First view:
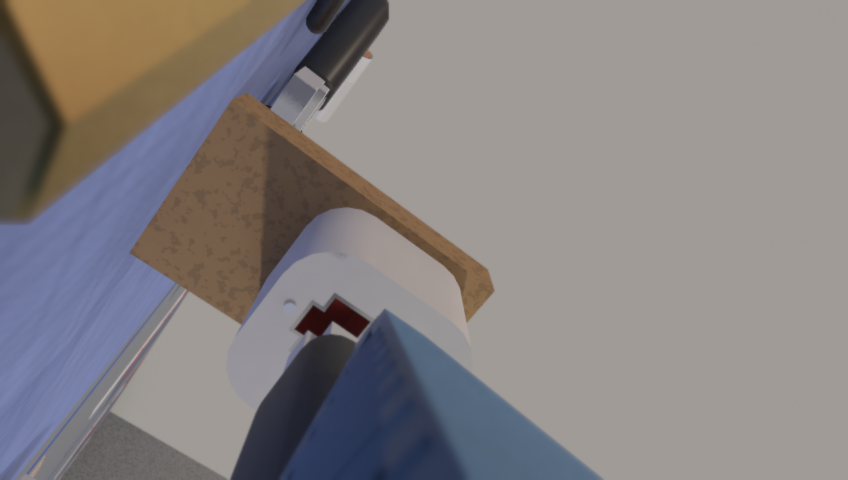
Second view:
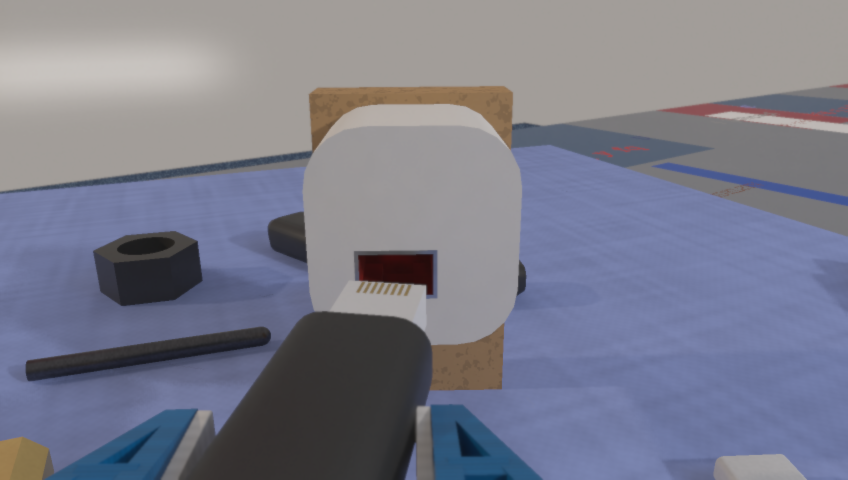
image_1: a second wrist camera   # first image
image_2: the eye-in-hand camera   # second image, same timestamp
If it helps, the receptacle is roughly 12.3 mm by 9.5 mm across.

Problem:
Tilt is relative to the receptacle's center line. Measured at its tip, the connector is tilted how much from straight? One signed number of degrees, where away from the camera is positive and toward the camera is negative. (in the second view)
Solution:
-4°
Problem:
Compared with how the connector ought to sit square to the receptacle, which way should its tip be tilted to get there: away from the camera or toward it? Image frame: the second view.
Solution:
Away from the camera
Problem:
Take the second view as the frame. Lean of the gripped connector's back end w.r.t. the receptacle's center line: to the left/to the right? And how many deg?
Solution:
left, 11°
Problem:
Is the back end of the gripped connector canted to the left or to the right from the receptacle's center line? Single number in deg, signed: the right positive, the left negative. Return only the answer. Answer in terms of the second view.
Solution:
-11
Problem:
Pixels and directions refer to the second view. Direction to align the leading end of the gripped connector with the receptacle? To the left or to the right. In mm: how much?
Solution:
right, 1 mm
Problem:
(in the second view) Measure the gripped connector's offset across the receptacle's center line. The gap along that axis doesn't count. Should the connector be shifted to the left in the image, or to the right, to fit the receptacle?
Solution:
It should be shifted to the right.
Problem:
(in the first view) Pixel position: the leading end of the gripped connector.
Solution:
(327,362)
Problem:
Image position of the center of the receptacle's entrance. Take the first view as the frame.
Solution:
(332,335)
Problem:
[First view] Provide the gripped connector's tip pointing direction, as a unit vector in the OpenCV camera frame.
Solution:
[-0.10, -0.15, 0.98]
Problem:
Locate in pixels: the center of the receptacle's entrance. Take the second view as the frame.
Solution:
(396,275)
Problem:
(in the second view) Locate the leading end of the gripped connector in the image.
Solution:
(388,302)
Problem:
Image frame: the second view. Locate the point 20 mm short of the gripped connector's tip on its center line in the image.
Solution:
(352,377)
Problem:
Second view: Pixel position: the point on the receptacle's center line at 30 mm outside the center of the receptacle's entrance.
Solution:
(391,368)
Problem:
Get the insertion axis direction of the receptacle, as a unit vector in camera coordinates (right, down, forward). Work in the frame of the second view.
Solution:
[-0.02, -0.33, 0.95]
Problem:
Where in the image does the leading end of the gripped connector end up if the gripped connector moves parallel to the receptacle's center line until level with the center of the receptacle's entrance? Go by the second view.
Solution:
(390,275)
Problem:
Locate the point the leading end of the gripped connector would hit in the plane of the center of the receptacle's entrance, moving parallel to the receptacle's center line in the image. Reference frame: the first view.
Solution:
(335,331)
